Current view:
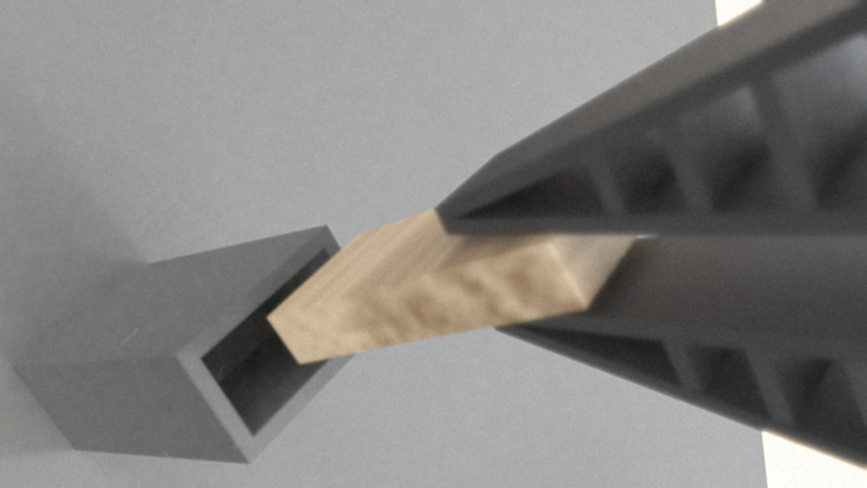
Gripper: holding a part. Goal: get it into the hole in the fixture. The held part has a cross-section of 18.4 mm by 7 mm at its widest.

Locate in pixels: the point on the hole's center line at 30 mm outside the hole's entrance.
[469, 322]
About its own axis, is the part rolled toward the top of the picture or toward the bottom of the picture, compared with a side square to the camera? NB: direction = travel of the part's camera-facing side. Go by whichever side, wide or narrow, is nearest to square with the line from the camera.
Down
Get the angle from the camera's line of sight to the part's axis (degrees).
37.4
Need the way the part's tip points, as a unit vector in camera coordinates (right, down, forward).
[-0.67, 0.20, 0.71]
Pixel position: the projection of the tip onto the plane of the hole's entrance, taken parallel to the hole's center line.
[316, 298]
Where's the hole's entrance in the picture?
[290, 337]
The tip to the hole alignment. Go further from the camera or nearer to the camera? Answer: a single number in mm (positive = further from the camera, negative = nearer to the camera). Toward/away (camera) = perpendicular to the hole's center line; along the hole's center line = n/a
-4.6
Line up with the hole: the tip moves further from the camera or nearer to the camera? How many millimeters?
4.6 mm nearer
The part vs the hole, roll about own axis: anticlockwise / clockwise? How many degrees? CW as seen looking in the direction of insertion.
0.0 degrees
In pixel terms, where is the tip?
[329, 296]
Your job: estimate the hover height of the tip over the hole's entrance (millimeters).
2.6
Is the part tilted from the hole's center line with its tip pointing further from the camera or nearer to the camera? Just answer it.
Further
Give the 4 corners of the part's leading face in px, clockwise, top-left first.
[265, 317], [356, 234], [384, 277], [298, 363]
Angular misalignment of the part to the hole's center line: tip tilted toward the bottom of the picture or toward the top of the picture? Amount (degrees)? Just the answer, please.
4.7 degrees down
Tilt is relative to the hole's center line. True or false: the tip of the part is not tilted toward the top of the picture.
True
